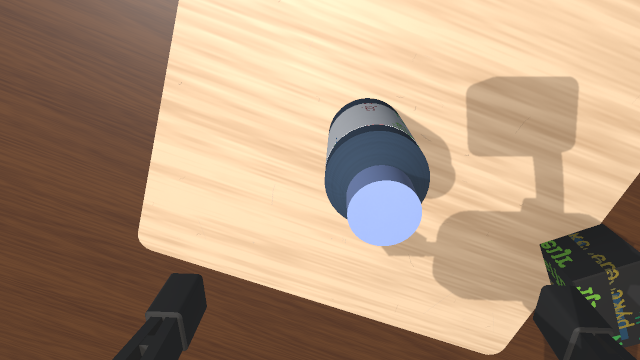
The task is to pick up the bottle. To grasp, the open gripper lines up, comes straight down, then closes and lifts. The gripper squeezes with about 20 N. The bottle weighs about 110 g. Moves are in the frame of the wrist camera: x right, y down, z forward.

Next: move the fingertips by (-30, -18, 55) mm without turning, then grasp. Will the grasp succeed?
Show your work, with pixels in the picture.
Open fingertips: (176, 214) and (395, 220)
Their height above the table: 83 mm
Way in: a finger hits the bottle at (403, 239).
Answer: No
